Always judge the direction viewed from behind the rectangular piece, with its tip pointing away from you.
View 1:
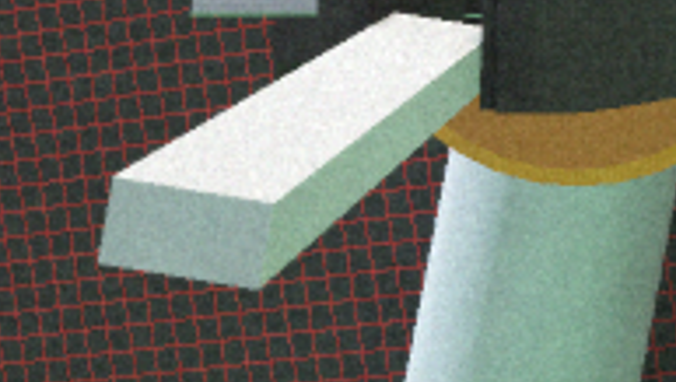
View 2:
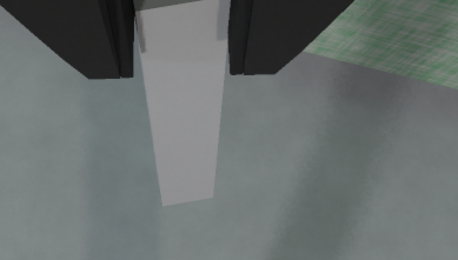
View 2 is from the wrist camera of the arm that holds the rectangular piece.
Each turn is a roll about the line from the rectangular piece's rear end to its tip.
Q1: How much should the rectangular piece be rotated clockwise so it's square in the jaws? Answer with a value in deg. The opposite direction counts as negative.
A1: 9
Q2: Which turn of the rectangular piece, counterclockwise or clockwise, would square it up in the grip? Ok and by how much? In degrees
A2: 9° clockwise
